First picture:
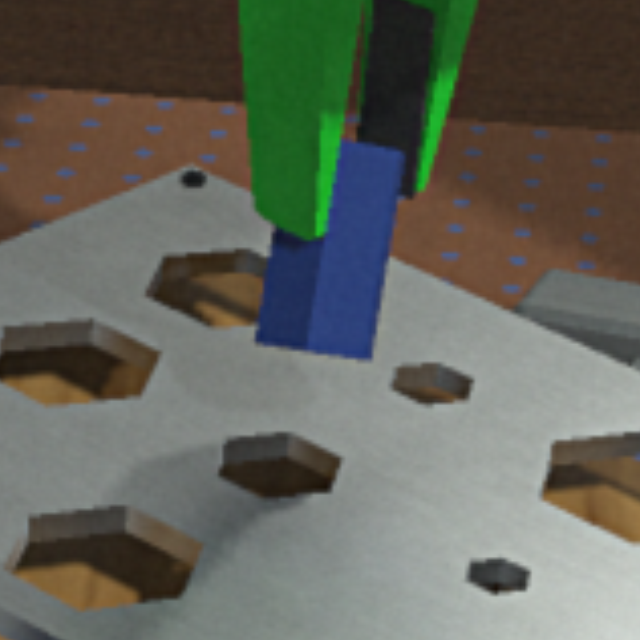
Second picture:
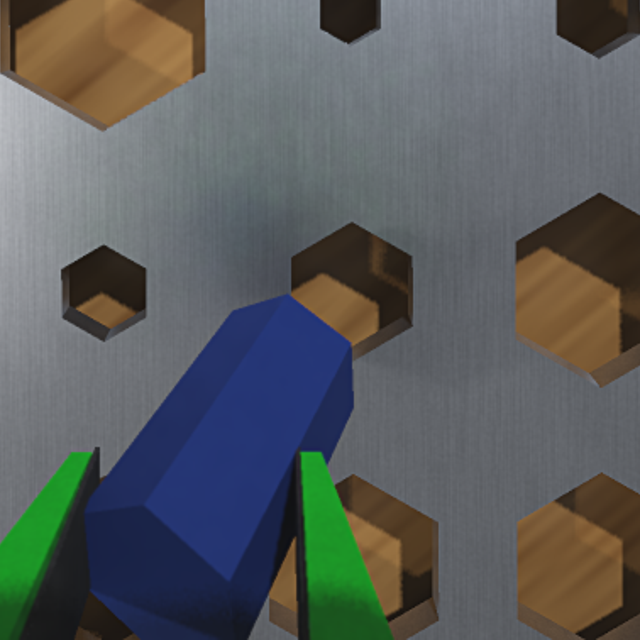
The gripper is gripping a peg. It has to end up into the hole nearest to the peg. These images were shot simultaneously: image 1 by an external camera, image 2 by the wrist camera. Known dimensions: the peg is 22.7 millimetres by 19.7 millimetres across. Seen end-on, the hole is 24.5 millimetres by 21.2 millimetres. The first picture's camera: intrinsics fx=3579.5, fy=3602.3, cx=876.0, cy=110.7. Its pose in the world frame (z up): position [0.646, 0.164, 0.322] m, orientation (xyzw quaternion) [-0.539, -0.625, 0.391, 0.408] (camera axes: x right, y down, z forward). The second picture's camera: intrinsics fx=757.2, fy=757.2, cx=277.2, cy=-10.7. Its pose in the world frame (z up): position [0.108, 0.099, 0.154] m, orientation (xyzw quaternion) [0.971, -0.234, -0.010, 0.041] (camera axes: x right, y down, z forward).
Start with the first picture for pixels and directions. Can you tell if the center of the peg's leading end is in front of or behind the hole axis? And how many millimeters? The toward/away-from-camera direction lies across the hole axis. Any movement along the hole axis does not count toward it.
10.6 mm behind
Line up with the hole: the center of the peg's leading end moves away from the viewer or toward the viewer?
toward
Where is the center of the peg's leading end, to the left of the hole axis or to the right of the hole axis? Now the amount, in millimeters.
4.1 mm right
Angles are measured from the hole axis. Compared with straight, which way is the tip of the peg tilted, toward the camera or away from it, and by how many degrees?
Toward the camera, 30°
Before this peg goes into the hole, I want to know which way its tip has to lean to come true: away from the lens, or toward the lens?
Away from the lens
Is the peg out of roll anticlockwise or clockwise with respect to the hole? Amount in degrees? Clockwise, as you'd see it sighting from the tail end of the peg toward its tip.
0°
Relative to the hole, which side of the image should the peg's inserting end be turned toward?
Right
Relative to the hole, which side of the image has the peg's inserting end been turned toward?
Left
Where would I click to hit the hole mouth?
(277, 465)
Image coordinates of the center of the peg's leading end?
(313, 352)
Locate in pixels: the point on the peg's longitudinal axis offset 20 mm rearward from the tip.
(331, 240)
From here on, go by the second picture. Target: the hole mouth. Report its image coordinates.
(352, 291)
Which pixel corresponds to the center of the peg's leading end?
(291, 357)
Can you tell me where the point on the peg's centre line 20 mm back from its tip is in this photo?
(228, 462)
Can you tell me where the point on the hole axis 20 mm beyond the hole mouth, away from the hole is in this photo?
(365, 345)
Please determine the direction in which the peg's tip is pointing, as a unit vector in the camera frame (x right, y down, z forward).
[0.42, -0.26, 0.87]
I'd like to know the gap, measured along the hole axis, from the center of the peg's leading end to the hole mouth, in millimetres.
17.2
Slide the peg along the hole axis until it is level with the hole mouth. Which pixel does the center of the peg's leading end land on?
(289, 310)
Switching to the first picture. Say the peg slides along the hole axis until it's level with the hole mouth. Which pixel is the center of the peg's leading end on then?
(304, 437)
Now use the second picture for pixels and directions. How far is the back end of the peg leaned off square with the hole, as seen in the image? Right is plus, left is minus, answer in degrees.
-27°
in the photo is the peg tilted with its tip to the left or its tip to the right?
right
